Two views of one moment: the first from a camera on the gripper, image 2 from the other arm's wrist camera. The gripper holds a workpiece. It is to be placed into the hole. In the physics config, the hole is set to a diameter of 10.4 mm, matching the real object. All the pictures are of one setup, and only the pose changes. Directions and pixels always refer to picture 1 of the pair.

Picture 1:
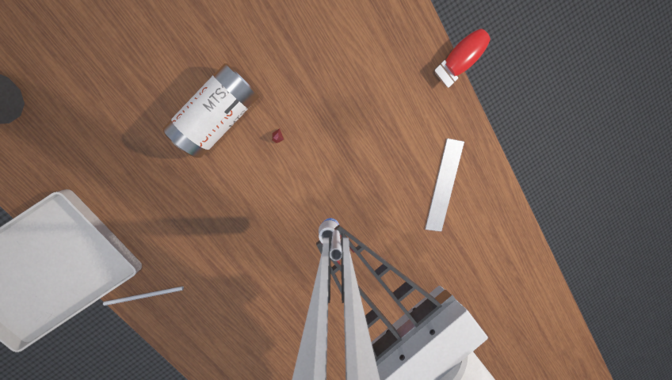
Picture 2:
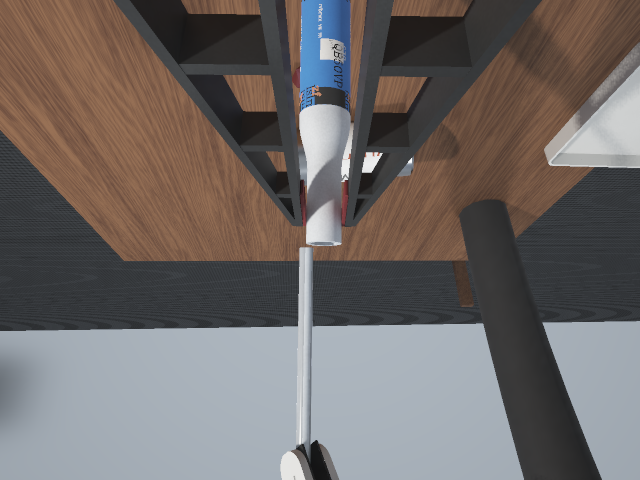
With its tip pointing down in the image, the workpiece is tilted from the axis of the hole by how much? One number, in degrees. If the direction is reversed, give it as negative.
0.0

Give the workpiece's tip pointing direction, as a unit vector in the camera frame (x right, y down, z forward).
[0.00, 0.06, 1.00]

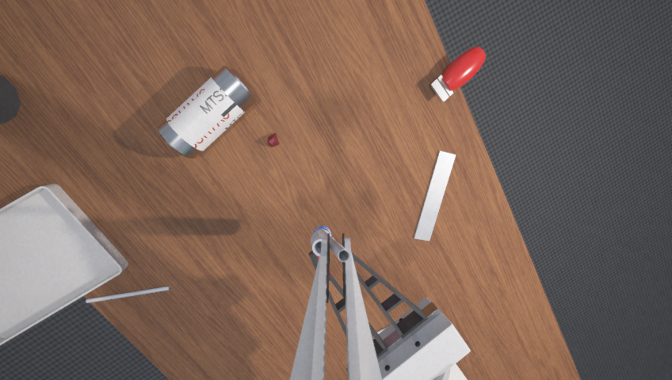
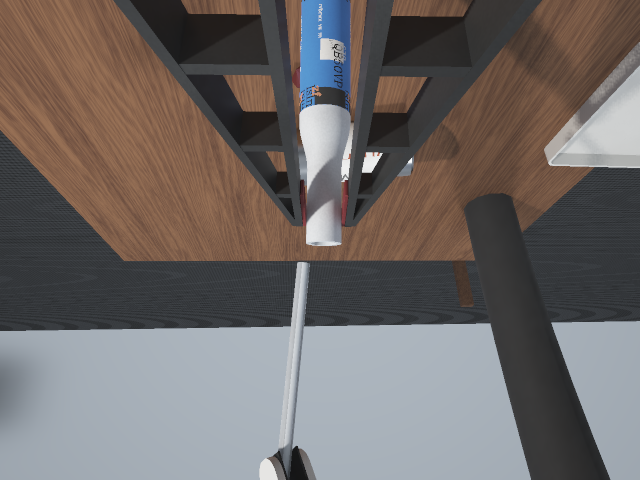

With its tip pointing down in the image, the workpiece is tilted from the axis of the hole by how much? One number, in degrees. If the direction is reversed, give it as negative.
-0.7

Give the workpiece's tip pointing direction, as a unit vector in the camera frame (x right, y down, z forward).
[-0.14, 0.04, 0.99]

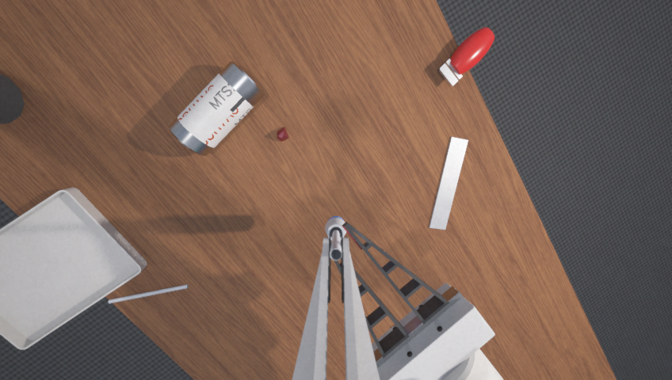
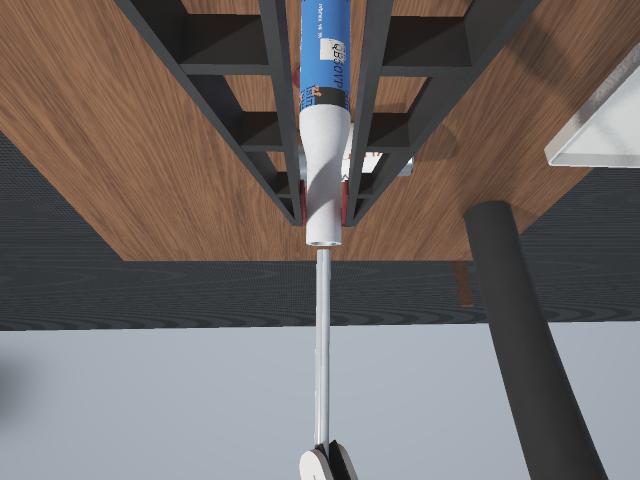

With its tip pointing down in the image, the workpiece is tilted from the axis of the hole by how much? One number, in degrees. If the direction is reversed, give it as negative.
0.0

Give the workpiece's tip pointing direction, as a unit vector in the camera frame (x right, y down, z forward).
[0.00, 0.06, 1.00]

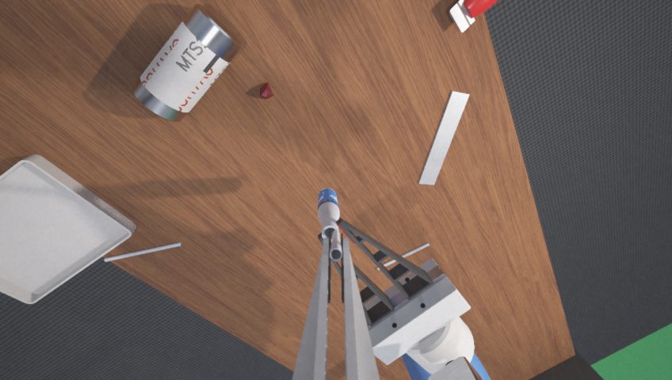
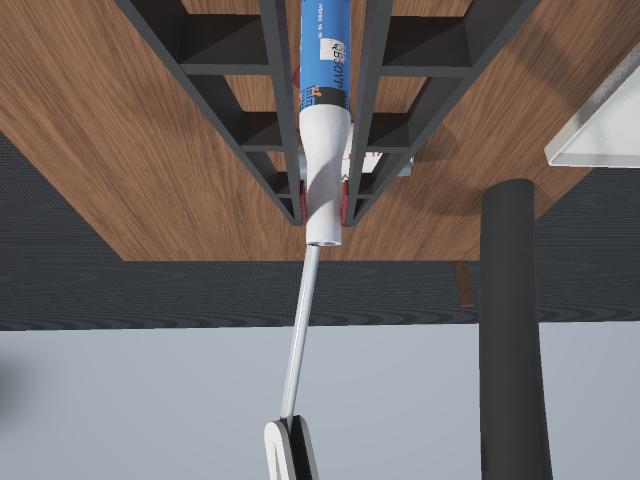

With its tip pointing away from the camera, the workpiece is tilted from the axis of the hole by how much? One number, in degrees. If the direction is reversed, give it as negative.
17.7

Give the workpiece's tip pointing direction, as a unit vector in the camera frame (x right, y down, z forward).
[0.00, 0.06, 1.00]
